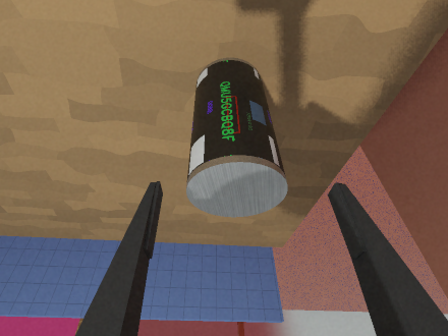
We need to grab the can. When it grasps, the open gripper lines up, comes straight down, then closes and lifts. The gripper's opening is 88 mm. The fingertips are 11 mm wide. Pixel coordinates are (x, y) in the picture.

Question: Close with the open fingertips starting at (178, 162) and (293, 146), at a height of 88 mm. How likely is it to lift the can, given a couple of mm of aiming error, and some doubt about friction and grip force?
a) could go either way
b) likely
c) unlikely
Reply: b
